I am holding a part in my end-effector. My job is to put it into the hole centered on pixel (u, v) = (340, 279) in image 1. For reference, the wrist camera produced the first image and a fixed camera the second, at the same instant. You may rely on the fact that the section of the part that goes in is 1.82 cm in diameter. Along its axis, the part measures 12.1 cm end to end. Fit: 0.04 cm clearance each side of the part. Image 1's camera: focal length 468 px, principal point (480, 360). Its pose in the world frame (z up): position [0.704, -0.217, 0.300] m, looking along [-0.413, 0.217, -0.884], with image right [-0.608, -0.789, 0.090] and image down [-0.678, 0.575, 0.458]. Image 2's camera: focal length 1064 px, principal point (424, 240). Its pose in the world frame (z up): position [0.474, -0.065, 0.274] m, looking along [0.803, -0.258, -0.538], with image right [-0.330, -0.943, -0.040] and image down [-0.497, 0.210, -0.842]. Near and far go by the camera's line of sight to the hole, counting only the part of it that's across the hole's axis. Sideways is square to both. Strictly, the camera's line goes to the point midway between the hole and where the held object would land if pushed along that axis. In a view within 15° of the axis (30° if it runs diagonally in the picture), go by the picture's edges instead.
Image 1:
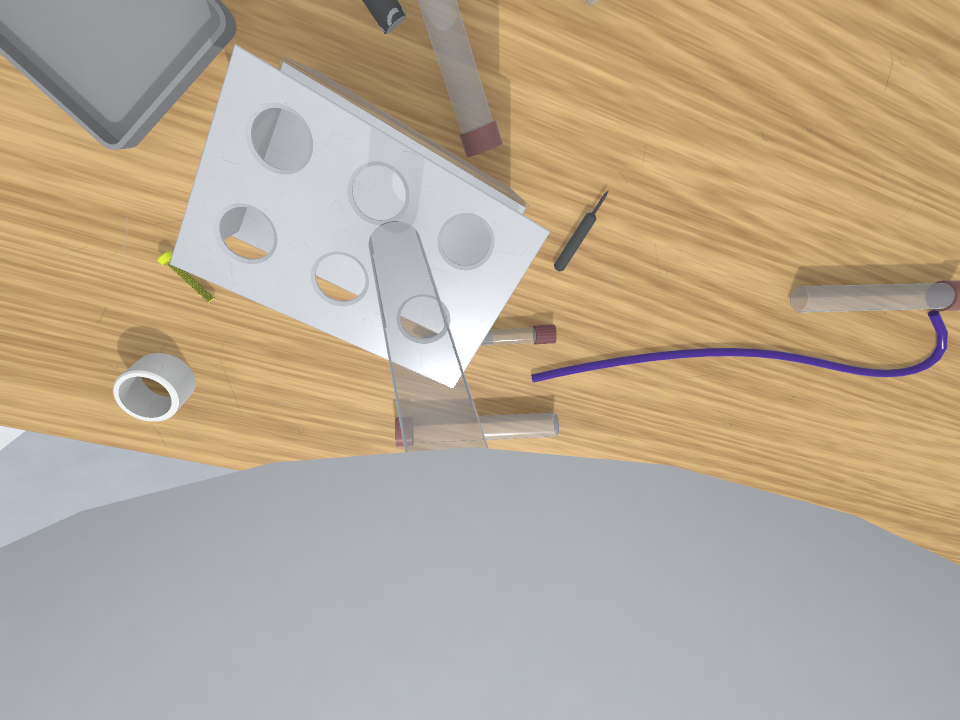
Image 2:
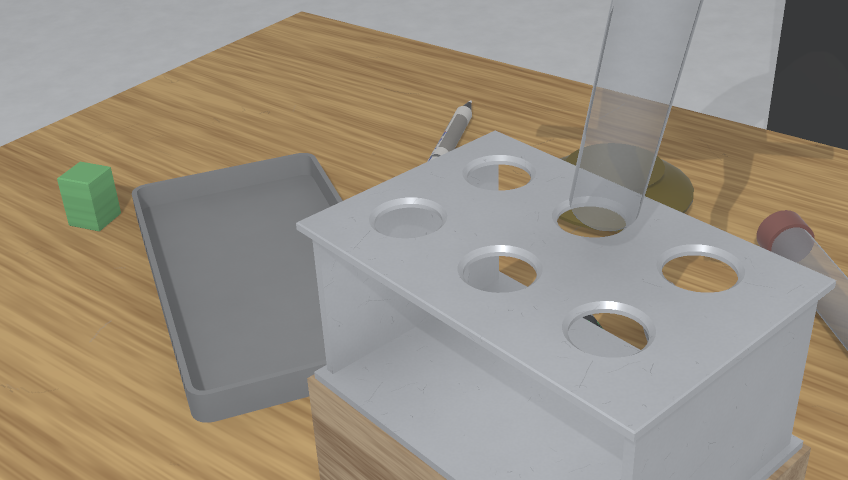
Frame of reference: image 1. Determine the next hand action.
Tilt the part's back end 17° to the left and 11° toward the viewer, pivoting on its tip. Move the part 12 mm to the left and 26 mm away from the viewer. Then slide it straight in.
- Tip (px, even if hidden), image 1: (394, 243)
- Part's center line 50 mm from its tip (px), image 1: (418, 338)
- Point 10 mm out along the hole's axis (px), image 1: (335, 288)
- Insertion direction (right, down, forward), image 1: [-0.09, -0.46, 0.88]
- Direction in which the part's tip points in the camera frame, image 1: [-0.25, -0.70, 0.67]
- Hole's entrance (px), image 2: (499, 268)
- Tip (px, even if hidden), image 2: (604, 205)
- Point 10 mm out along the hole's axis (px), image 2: (499, 235)
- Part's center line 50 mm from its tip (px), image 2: (640, 62)
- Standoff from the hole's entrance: 13 mm
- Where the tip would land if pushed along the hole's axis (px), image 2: (601, 246)
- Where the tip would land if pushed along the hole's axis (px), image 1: (397, 235)
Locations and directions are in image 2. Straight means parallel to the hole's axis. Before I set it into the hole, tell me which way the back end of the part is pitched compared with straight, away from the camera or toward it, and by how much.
Toward the camera by 20°
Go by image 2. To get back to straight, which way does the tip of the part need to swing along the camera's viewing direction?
Toward the camera
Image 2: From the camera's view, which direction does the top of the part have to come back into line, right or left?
Left
